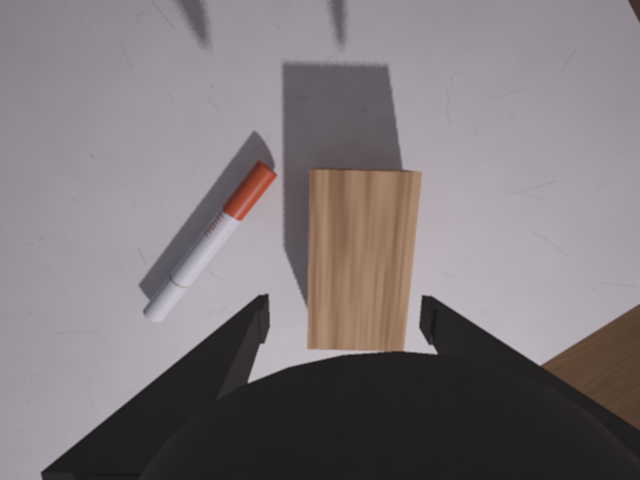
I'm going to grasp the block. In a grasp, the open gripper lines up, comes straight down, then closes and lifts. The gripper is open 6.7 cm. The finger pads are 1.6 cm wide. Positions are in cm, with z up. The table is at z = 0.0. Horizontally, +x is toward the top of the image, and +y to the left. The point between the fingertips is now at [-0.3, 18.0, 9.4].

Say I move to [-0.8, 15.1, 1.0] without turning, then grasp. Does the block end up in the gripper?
No.

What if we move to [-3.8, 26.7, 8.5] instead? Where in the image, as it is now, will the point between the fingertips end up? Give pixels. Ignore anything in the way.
[170, 365]

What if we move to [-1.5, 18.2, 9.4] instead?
[340, 333]

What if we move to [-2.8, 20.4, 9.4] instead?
[293, 358]

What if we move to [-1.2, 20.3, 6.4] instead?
[298, 299]
